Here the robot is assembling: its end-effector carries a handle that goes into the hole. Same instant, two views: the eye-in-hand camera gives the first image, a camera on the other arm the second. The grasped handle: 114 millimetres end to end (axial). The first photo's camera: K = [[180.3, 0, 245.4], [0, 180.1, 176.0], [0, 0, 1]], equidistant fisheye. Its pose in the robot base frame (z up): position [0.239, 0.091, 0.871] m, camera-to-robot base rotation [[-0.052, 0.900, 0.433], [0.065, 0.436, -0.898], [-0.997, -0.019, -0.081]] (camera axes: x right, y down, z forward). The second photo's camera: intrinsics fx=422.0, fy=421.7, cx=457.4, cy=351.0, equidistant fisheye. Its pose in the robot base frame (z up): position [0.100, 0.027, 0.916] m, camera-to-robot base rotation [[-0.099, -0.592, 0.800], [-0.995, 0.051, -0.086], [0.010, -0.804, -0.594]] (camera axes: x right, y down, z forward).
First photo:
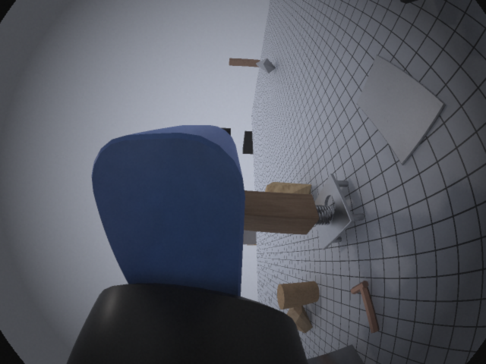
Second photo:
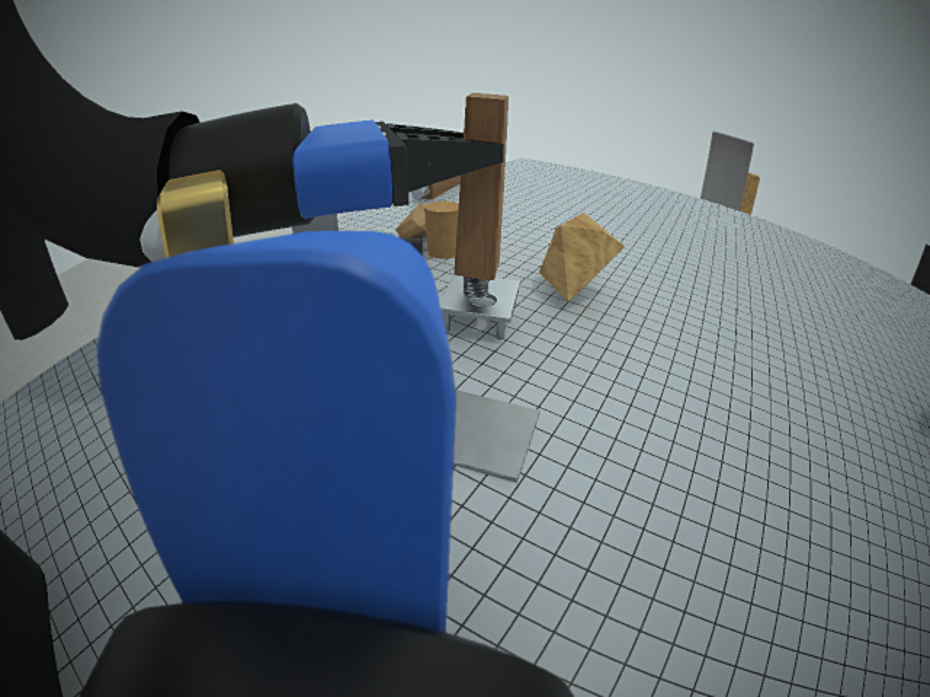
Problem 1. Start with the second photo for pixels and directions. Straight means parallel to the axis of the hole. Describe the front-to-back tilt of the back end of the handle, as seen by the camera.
Leaning toward the camera

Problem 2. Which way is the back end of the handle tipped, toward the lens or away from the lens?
Toward the lens

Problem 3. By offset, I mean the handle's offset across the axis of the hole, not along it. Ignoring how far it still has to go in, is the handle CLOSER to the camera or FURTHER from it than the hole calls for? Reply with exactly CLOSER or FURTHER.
FURTHER

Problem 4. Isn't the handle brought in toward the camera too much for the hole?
No

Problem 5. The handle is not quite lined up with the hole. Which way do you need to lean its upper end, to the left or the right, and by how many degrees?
To the left, 2°

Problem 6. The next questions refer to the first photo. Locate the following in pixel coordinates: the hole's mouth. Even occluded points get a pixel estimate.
(329,205)

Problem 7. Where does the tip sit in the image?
(328,215)

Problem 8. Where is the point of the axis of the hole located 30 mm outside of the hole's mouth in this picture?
(294,207)

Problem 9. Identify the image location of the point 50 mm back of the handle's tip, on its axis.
(266,212)

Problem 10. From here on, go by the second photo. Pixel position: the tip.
(475,292)

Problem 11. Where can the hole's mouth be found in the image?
(482,299)

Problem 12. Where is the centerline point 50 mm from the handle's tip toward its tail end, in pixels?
(480,215)

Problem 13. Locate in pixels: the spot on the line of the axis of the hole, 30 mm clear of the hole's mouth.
(485,252)

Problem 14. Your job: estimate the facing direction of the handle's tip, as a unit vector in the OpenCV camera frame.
[-0.03, 0.74, 0.67]

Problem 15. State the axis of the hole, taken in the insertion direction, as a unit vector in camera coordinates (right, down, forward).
[-0.01, 0.80, 0.59]

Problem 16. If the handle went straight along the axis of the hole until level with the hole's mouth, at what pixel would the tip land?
(475,294)

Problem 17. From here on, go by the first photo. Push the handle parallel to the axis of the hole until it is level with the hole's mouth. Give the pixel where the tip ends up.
(328,215)
